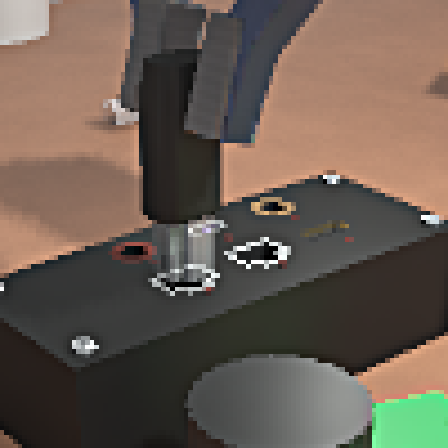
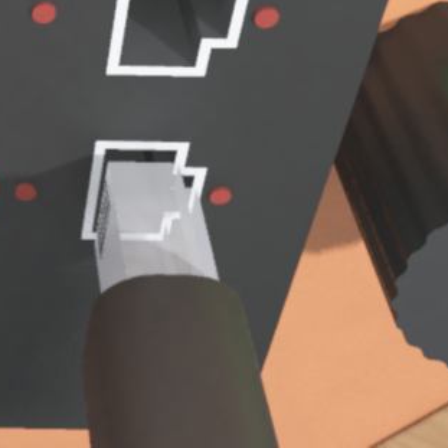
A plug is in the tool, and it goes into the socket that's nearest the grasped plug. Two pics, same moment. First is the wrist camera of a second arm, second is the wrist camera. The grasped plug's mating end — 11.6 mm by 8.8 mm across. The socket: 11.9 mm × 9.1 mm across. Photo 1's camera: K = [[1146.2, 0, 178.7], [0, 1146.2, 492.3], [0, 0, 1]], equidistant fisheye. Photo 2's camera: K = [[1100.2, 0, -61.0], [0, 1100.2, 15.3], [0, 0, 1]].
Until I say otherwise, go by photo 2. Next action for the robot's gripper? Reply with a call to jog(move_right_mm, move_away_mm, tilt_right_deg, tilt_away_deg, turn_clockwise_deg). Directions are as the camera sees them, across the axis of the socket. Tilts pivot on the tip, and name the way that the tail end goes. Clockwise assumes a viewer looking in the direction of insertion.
jog(0.0, 0.0, 0, 0, 0)
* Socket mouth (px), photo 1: [183, 278]
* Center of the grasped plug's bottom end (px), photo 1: [183, 272]
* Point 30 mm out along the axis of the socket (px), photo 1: [181, 152]
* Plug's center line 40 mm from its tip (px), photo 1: [180, 102]
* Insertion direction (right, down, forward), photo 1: [0.02, 0.80, 0.59]
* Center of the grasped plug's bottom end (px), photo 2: [135, 203]
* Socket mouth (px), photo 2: [133, 192]
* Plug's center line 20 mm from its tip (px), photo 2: [167, 385]
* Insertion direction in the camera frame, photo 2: [0.01, -0.61, 0.79]
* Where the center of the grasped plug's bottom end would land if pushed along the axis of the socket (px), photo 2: [133, 192]
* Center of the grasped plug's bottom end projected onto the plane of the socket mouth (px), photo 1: [183, 278]
